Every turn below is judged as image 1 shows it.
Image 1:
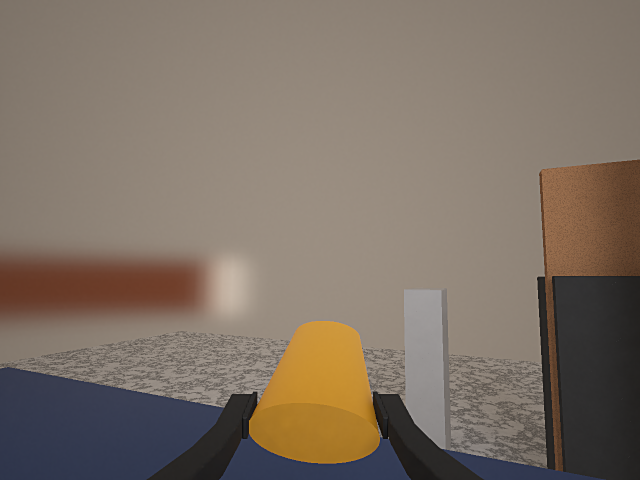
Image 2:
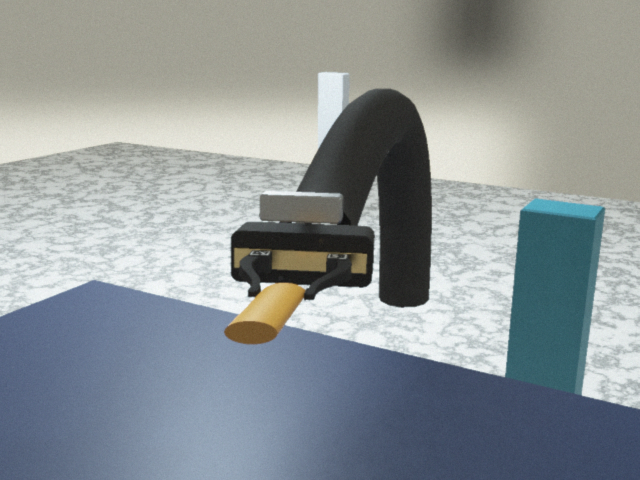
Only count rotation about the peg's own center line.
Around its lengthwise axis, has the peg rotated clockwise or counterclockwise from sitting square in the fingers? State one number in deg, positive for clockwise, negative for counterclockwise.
4
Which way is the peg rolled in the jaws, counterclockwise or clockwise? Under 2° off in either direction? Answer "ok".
Clockwise
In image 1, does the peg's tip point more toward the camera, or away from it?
Away
